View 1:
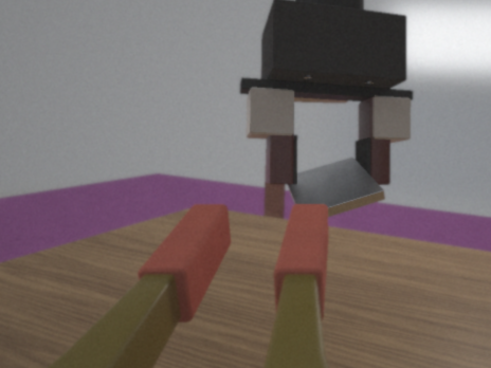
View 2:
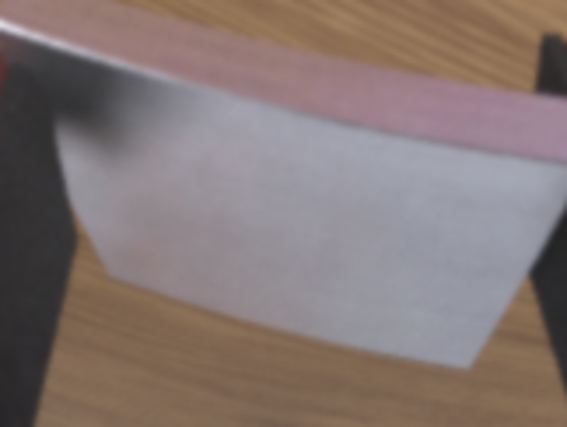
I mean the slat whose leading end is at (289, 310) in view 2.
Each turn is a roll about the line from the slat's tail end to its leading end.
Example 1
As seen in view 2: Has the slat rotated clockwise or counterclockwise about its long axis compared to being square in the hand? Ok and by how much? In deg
18.0° clockwise
